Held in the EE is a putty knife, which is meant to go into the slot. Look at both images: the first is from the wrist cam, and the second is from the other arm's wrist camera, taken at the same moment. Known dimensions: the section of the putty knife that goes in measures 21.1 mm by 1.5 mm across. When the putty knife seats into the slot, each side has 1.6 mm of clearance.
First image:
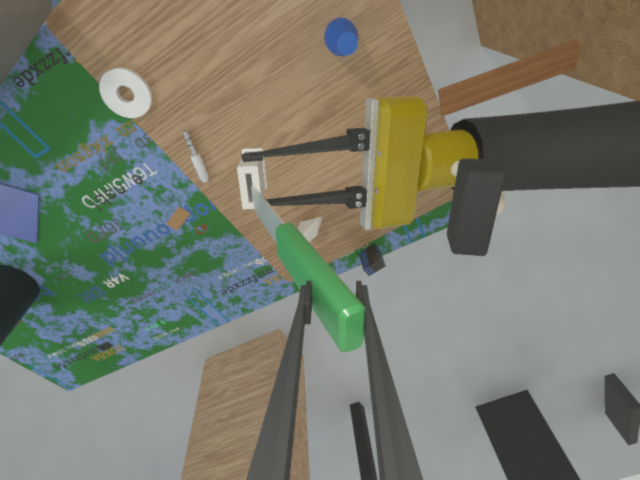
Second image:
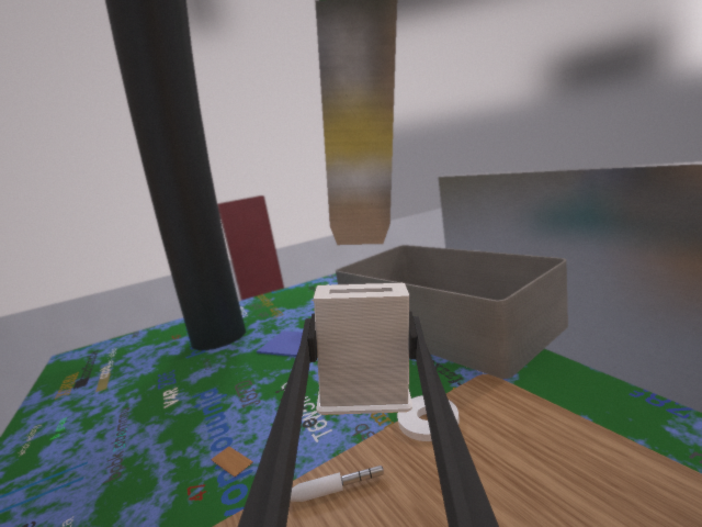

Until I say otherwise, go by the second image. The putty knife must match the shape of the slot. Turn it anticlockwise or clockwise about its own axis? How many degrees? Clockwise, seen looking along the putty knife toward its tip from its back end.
0°
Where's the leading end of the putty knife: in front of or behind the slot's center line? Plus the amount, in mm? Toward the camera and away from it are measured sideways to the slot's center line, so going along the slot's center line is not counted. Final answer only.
4.0 mm in front
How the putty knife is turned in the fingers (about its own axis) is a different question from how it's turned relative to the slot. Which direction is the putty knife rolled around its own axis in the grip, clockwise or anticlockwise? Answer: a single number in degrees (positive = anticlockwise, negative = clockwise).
0
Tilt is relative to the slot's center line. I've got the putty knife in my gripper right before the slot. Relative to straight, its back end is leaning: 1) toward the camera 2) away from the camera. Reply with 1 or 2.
1
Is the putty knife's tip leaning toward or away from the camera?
It's leaning away from the camera.
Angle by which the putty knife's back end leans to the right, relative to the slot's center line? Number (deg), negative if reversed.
+1
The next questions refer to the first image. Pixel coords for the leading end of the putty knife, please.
(253, 197)
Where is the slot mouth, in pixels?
(249, 188)
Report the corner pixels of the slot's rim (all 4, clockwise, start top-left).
(245, 173), (251, 173), (254, 202), (248, 202)
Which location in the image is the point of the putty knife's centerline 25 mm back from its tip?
(262, 209)
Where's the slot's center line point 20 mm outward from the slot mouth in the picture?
(247, 198)
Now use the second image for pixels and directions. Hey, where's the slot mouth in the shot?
(361, 290)
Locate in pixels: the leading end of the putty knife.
(360, 244)
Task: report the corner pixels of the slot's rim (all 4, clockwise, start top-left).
(329, 289), (392, 287), (393, 291), (329, 293)
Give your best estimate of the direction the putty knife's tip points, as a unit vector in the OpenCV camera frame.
[0.02, 0.83, 0.56]
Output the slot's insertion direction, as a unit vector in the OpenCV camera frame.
[0.03, 0.97, 0.25]
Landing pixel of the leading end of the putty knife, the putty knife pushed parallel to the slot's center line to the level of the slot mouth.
(361, 294)
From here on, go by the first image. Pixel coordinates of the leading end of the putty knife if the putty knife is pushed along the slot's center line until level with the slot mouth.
(255, 188)
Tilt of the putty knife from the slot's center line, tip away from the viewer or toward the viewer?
away
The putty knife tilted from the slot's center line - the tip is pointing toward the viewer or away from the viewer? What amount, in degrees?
7° away
